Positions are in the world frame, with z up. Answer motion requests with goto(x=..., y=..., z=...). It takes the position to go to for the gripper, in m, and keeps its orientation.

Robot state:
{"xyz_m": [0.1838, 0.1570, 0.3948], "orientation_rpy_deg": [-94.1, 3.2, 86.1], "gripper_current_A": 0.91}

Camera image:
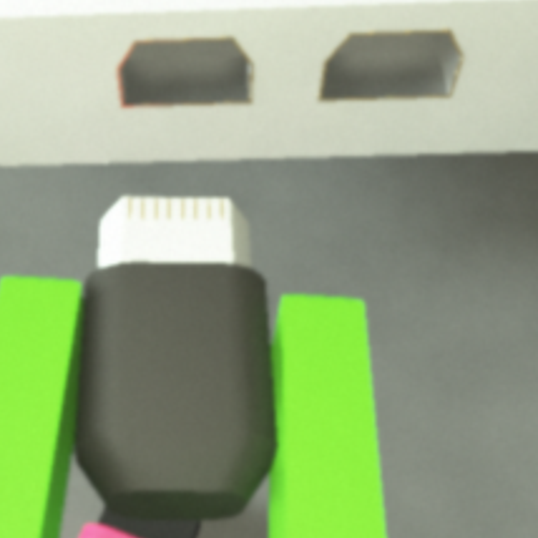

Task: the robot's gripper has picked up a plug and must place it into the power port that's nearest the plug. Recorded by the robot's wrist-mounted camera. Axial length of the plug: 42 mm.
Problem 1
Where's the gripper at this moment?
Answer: [0.1838, 0.1570, 0.3948]
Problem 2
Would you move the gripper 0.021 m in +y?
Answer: goto(x=0.1838, y=0.1780, z=0.3948)
